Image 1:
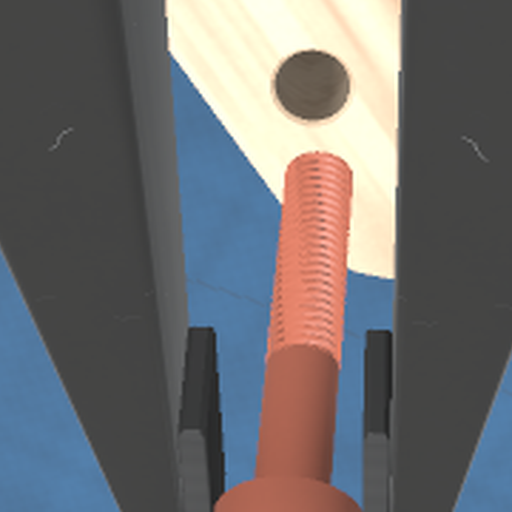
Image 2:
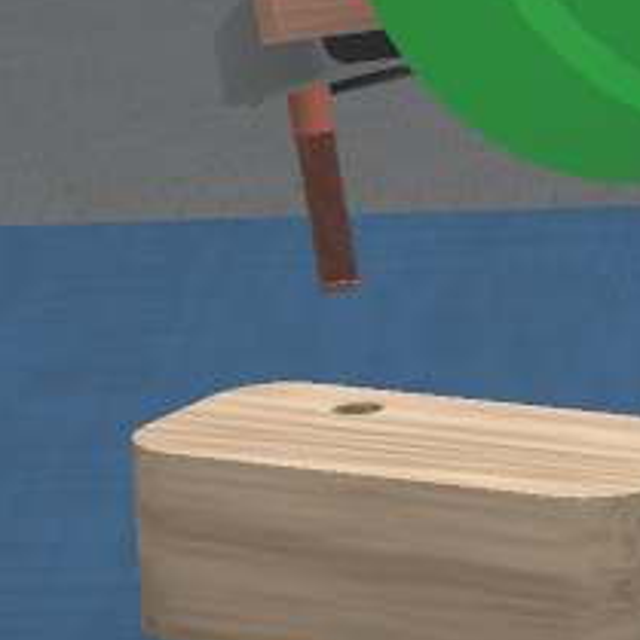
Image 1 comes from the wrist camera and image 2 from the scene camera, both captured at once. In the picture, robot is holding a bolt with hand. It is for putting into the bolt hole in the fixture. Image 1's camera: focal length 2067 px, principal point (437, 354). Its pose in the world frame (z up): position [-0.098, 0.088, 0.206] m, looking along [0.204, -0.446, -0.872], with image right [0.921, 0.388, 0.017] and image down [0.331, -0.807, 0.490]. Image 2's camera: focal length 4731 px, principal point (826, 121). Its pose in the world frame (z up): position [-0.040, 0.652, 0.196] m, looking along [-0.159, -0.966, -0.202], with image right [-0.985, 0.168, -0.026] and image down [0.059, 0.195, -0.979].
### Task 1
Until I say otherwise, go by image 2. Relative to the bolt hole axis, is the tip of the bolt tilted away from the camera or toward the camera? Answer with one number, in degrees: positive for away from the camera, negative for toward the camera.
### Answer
-20
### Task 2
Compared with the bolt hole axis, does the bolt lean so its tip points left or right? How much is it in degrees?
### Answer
7 degrees right
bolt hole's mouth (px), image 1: (312, 87)
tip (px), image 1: (319, 174)
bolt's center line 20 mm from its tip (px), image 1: (304, 352)
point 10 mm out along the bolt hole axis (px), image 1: (308, 130)
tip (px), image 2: (340, 288)
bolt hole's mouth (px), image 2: (357, 407)
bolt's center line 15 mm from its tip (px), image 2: (322, 181)
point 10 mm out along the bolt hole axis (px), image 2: (354, 337)
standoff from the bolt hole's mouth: 16.9 mm
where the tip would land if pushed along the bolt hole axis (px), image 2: (346, 406)
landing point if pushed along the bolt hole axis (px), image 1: (325, 98)
